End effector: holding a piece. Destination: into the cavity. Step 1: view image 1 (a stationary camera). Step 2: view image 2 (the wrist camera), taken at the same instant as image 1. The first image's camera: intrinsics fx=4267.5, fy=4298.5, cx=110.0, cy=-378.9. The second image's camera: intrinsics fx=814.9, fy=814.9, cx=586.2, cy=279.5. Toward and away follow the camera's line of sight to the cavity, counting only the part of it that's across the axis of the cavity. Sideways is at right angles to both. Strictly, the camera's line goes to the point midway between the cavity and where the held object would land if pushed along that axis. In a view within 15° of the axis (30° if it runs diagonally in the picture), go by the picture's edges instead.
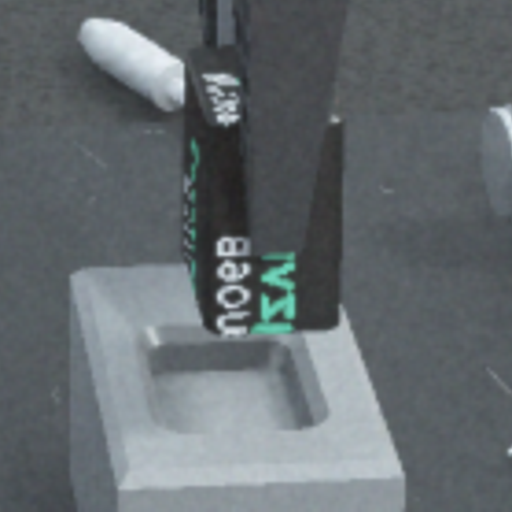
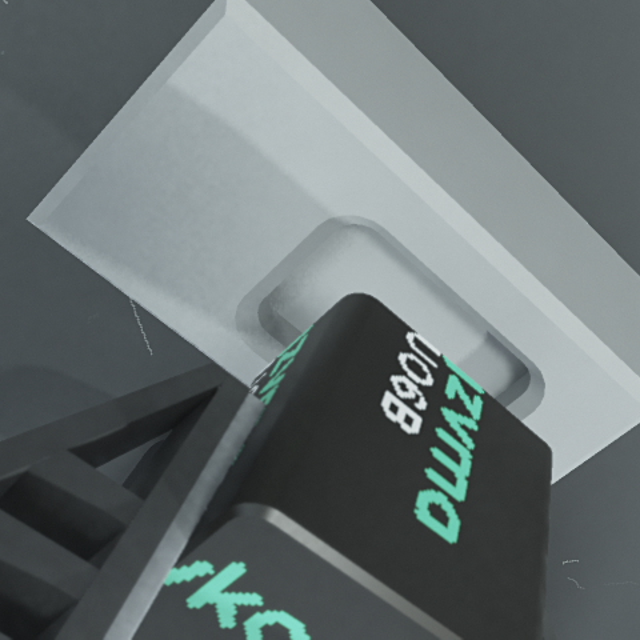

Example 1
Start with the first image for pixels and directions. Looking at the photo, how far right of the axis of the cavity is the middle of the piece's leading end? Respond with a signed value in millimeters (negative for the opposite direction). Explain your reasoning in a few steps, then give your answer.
Leading end at (259, 290), cavity at (229, 376)
Gap along the axis ≈ 13.9 mm
Pushed straight in, it lands at (258, 382)
Its miss has a component of 29.5 px right
Scale that way ≈ 7.08 px/mm
Offset = 29.5 / 7.08 = 4.2 mm
So: 4.2
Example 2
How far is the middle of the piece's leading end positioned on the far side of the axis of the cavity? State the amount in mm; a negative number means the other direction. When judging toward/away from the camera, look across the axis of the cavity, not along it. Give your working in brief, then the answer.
The first image: leading end at (259, 290), cavity at (229, 376)
The second image: leading end at (407, 420), cavity at (393, 357)
Let g be the gap along the axis, d the offset away from the first image's camera, and s the offset to the right in the first image
s ≈ 4.2 mm
In the first image it looks 11.8 mm out along the axis: 0.91 g + 0.42 d = 11.8
In the second image it looks 3.8 mm across the axis (right is positive): -0.84 d + 0.54 s = 3.8
Solving: g = 13.8 mm, d = -1.8 mm
So: -1.8
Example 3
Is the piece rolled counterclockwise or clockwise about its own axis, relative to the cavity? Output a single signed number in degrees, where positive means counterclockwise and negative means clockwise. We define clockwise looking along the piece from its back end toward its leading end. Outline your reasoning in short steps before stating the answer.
Across its leading end, its midline runs from (196, 293) to (322, 288)
Matched to the cavity, that would run from (196, 293) to (322, 288)
So it's rolled about 0°
So: 0
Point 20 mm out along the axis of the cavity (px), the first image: (230, 244)
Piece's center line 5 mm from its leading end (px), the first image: (260, 257)
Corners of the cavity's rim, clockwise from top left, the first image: (143, 332), (286, 326), (318, 422), (168, 429)
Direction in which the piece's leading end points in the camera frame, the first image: [-0.01, 0.97, 0.26]
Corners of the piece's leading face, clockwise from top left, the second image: (251, 385), (360, 287), (555, 453), (447, 532)
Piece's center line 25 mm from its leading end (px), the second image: (349, 605)
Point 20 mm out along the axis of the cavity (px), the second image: (353, 462)
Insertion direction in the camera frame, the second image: [0.00, -0.46, 0.89]
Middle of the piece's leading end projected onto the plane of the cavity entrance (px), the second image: (429, 351)
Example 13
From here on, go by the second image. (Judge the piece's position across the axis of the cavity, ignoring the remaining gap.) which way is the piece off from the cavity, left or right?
right
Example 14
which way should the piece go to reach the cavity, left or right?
left
